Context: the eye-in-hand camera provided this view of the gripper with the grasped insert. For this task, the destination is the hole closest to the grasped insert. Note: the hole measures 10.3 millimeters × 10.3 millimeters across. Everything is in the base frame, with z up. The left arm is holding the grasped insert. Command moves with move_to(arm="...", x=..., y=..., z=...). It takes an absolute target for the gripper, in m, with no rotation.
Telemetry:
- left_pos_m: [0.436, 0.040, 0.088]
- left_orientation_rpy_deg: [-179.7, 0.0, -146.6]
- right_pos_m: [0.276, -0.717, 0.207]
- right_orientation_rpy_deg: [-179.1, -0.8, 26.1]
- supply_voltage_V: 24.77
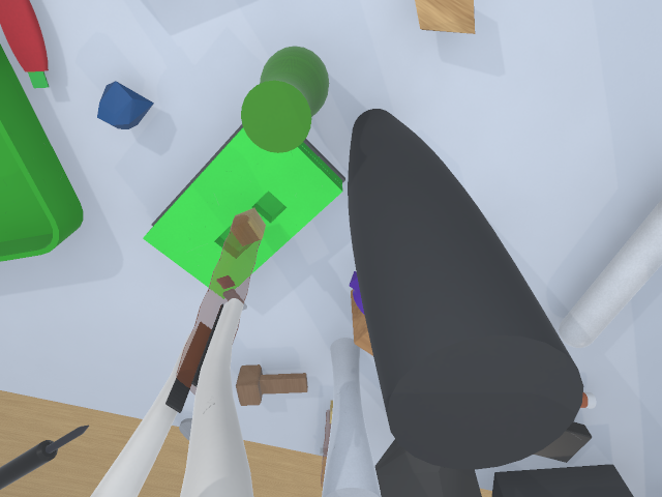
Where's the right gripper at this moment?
[0.276, -0.717, 0.207]
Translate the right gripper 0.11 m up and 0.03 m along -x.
move_to(arm="right", x=0.246, y=-0.717, z=0.317)
